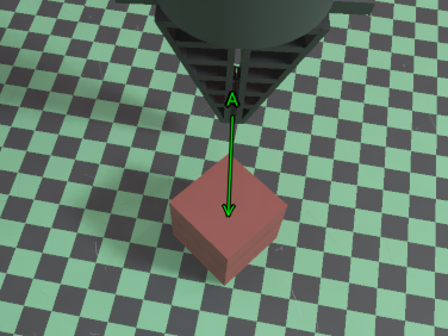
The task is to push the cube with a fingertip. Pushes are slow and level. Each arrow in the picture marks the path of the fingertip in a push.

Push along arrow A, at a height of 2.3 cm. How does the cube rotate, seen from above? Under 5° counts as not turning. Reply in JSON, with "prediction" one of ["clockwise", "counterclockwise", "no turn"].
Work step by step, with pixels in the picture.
The push goes from (232, 116) to (228, 215).
In the picture, it goes mostly down.
The center of mass is at (226, 221). Projected to the push's height, it's at (227, 215).
The push's line passes through the center of mass.
Pushing down, through the center of mass, slides it with almost no turn.
Answer: {"prediction": "no turn"}
